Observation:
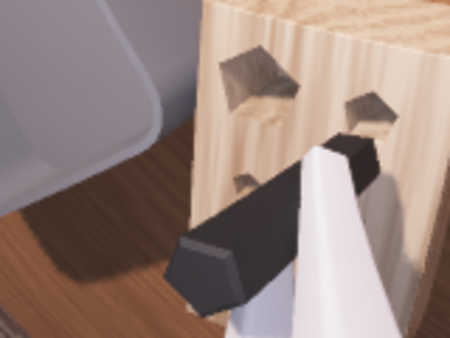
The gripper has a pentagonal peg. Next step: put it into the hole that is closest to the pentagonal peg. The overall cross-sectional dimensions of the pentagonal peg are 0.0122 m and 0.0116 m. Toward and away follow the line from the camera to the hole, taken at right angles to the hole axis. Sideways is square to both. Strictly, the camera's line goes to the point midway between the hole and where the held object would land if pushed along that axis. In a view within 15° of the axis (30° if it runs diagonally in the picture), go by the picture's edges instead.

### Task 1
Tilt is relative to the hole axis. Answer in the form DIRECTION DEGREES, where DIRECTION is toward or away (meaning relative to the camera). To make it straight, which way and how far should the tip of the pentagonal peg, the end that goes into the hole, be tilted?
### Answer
toward 10.2
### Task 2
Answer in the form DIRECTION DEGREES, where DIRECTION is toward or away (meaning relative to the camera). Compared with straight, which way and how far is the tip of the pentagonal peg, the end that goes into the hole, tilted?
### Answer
away 10.2
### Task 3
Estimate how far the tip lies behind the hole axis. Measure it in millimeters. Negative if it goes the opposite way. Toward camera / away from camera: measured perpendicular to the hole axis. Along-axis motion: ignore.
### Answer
2.3
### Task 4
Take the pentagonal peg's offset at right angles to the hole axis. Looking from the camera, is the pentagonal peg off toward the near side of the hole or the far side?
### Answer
Far side
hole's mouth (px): (369,118)
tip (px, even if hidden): (355,157)
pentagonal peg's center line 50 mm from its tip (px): (244,248)
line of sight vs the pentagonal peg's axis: 24.1°
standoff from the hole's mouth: 12.4 mm
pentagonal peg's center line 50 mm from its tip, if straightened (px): (239,301)
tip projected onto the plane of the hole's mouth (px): (373,132)
